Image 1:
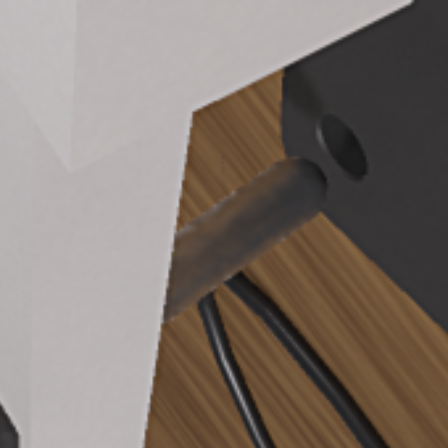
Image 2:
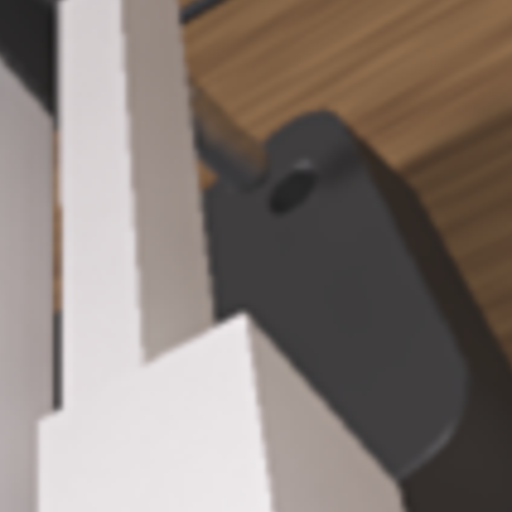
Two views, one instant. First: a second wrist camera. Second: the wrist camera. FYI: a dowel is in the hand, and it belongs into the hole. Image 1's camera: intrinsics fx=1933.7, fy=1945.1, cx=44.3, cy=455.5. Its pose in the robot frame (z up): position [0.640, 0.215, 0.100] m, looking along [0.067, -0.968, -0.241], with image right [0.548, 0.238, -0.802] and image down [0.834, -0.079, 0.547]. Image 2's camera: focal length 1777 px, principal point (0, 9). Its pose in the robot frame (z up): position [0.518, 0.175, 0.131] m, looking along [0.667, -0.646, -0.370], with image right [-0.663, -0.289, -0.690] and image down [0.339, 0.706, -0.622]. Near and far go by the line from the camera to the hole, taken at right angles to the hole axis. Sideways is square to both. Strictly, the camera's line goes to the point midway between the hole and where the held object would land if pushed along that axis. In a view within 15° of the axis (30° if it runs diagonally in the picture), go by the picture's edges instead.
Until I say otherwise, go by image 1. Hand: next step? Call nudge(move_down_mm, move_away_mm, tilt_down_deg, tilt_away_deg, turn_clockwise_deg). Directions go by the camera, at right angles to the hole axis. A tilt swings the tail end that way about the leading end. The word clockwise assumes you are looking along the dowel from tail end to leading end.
nudge(-0.9, 2.0, -1, -3, 0)
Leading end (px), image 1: (319, 172)
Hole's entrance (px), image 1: (341, 147)
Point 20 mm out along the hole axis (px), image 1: (179, 255)
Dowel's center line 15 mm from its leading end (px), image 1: (196, 259)
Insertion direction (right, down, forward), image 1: [0.80, -0.55, 0.24]
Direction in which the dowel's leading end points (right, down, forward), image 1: [0.80, -0.57, 0.20]
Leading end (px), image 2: (260, 182)
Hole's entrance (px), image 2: (292, 188)
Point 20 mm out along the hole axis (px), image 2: (183, 87)
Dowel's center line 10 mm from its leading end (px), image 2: (205, 129)
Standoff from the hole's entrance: 4 mm
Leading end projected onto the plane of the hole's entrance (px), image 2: (283, 203)
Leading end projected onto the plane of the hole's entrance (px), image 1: (354, 149)

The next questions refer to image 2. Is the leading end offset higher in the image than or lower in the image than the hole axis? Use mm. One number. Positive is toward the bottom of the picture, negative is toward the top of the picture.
2

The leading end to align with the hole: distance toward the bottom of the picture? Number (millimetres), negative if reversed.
-2

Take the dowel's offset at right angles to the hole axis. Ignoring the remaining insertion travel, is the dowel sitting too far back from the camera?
No.

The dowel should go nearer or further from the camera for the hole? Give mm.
Further, 1 mm.
